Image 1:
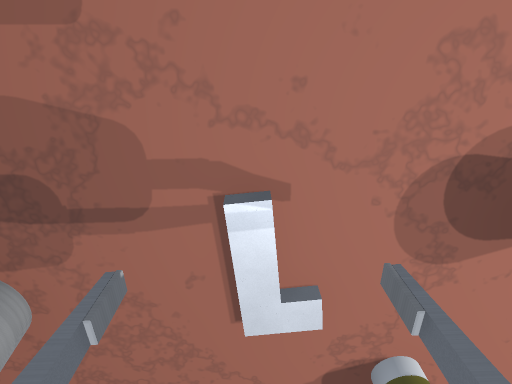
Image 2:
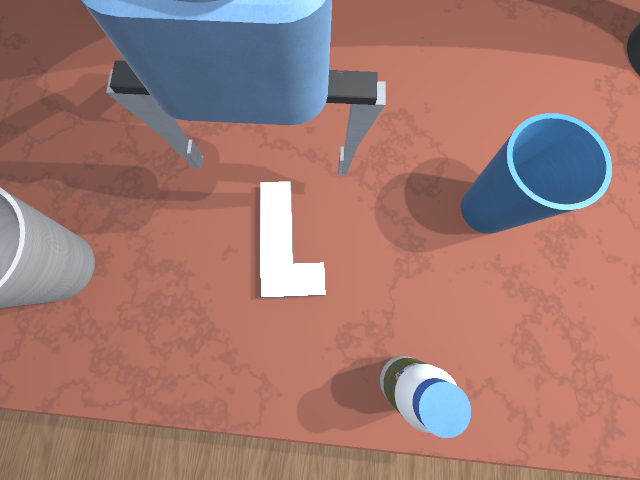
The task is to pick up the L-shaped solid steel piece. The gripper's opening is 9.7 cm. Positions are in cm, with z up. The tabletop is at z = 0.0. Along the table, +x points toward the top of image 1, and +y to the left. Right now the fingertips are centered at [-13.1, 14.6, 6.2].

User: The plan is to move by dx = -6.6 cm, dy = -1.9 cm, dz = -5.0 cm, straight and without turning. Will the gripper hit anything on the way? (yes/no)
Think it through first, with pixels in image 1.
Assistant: Path of the gripper's tip: [254, 276] to [284, 307]
Height above the table: 6.2 cm to 1.2 cm
Nothing is in the way.
Answer: no

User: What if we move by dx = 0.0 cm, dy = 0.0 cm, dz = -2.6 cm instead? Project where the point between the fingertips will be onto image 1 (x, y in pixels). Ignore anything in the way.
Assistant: [253, 239]

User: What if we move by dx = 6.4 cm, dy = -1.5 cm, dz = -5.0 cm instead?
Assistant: [285, 89]

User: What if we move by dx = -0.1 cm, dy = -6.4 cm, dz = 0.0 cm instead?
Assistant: [421, 277]

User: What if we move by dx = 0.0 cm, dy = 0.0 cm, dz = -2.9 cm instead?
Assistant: [254, 235]

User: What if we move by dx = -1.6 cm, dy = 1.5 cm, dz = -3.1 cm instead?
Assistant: [223, 261]

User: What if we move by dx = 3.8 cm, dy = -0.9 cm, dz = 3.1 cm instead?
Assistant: [295, 233]
